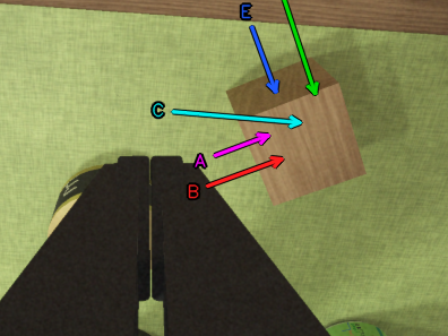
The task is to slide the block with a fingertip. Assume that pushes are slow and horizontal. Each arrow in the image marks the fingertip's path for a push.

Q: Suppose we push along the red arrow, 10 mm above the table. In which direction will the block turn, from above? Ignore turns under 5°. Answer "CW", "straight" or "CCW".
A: CCW
